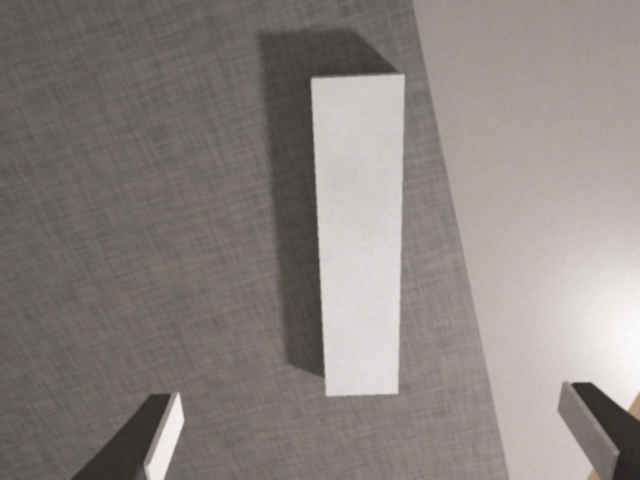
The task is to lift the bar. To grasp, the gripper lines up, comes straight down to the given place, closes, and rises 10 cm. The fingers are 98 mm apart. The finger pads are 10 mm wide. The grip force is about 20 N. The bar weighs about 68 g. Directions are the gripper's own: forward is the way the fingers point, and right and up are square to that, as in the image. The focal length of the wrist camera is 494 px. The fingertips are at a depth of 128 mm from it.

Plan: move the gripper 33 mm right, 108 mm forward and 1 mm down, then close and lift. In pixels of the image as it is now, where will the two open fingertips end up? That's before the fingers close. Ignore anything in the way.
(314, 244) and (526, 237)

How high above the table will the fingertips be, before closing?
6 mm

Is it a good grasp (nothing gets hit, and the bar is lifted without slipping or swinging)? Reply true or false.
true
